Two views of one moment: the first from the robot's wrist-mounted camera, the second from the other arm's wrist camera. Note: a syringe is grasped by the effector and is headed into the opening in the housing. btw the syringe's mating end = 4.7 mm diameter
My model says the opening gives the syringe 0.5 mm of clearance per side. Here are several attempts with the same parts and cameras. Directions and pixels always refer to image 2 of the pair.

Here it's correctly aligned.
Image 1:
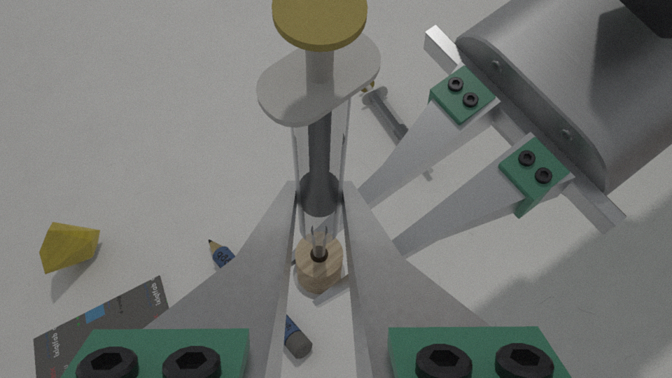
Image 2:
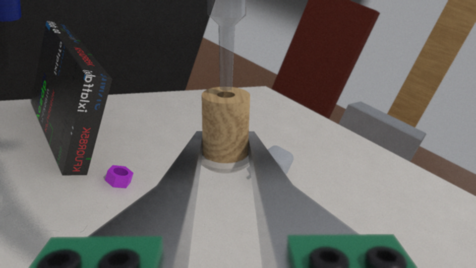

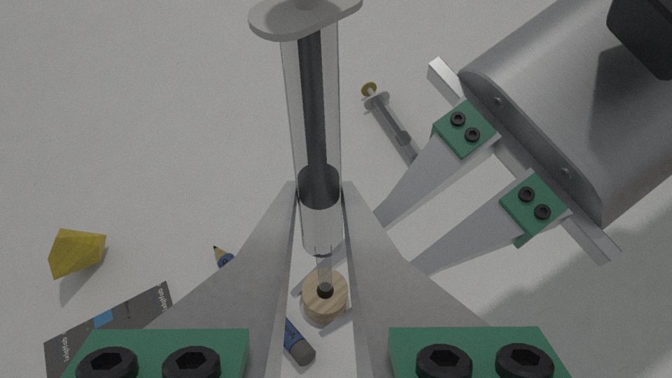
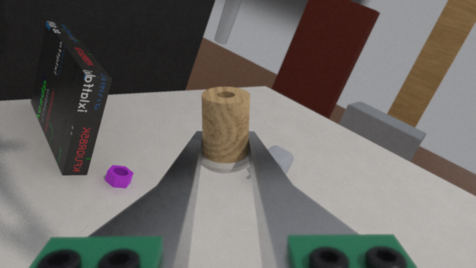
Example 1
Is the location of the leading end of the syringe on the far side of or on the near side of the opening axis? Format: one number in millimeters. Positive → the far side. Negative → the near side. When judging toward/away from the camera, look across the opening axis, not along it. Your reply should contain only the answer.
1
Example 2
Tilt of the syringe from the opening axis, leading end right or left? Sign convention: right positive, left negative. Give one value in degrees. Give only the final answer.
-17.3
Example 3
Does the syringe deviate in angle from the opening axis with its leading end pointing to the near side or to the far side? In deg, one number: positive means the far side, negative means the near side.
9.5
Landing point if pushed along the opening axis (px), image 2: (220, 93)
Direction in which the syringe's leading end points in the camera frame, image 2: [-0.33, 0.77, 0.54]

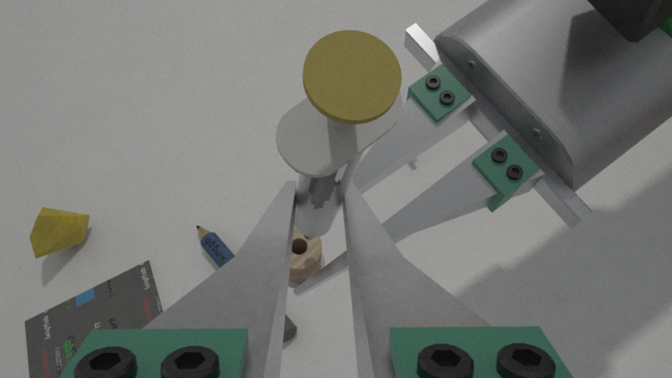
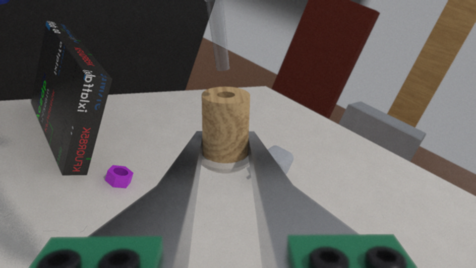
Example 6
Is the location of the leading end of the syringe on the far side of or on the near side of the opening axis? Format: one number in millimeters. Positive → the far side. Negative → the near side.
-4
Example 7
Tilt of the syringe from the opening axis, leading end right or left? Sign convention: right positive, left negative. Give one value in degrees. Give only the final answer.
7.4
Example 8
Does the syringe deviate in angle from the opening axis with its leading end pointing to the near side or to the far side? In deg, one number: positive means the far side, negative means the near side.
-1.4
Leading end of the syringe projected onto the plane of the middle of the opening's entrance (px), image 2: (222, 98)
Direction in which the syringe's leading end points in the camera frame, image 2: [0.10, 0.90, 0.42]

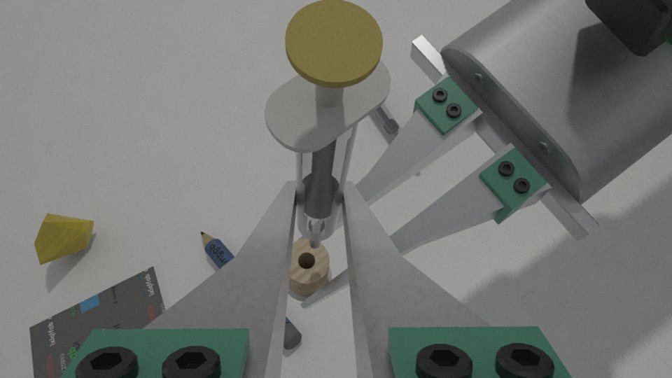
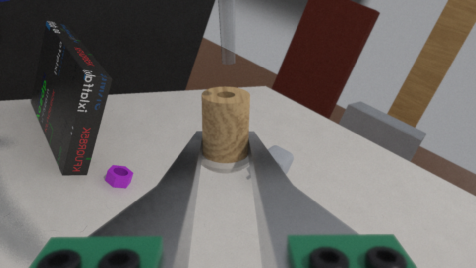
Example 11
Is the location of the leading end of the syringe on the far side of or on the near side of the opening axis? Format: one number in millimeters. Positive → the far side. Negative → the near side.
-4
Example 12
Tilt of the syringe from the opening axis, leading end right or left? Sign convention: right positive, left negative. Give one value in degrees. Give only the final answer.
2.6
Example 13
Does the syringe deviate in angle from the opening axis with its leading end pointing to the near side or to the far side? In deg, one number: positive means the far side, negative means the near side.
-0.6
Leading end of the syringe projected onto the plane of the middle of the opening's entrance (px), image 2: (228, 98)
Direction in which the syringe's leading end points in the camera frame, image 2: [0.02, 0.90, 0.43]

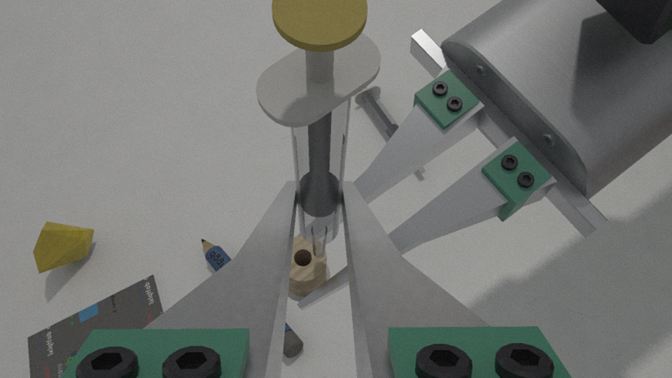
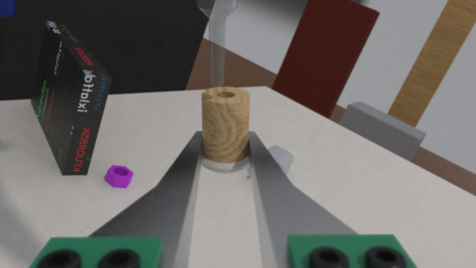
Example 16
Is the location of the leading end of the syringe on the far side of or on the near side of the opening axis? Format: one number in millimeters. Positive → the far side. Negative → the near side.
-4
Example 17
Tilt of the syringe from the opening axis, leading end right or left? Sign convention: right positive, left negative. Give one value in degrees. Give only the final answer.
-0.4
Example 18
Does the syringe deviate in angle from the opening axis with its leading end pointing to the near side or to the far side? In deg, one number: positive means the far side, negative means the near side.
0.2
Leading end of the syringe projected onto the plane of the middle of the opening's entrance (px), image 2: (216, 99)
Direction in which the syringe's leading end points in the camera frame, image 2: [-0.03, 0.90, 0.44]

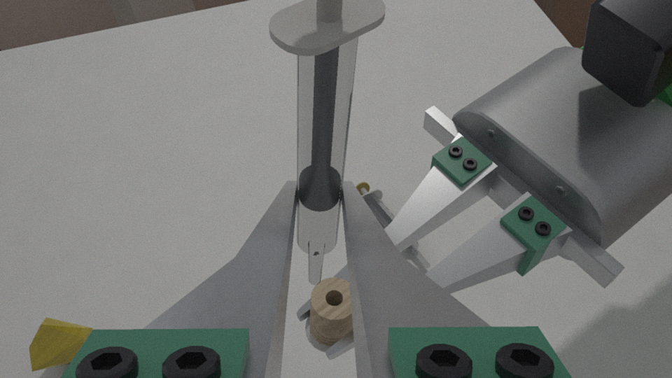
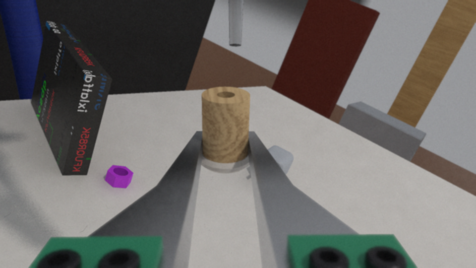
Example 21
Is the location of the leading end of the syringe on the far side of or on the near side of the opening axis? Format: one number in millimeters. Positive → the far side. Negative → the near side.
6
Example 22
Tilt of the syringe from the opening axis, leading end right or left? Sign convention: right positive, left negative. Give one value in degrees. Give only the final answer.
0.2
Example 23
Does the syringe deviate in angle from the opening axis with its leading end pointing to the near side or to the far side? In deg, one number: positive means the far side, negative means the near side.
0.1
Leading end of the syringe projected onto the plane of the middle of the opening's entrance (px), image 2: (234, 88)
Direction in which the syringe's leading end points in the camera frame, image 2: [-0.02, 0.90, 0.44]
